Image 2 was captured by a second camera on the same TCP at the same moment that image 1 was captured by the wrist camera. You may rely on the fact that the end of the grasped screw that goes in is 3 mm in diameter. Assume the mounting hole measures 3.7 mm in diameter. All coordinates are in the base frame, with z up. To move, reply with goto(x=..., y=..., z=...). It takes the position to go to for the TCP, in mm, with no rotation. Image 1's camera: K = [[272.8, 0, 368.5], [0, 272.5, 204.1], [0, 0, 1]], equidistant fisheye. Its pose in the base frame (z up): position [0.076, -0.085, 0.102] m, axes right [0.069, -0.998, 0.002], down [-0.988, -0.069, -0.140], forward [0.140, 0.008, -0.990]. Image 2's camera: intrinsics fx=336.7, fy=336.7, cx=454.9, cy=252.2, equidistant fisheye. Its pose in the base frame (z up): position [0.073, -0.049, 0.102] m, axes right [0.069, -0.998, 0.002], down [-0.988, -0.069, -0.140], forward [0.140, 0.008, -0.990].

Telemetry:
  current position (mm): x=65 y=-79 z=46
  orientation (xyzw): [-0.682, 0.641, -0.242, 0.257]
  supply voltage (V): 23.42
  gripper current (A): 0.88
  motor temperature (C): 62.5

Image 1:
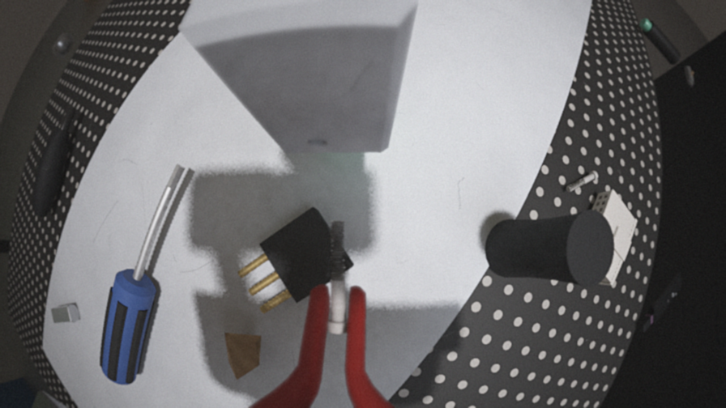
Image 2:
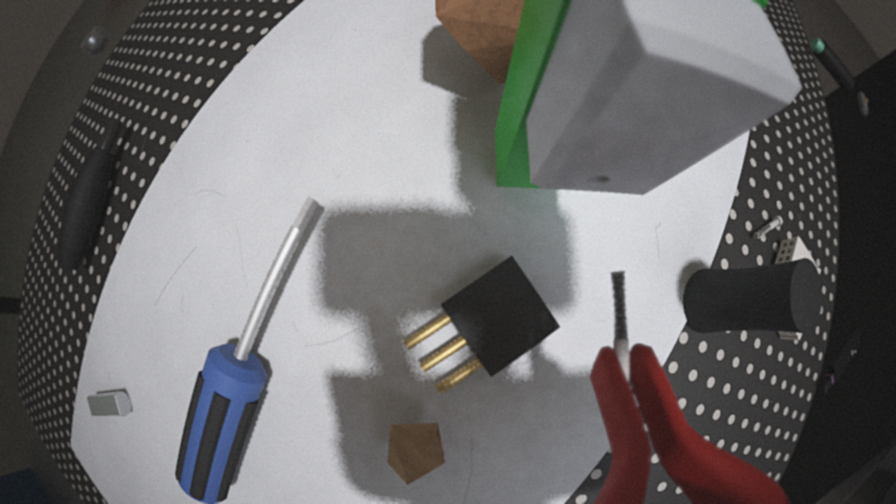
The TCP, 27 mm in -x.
goto(x=38, y=-79, z=46)
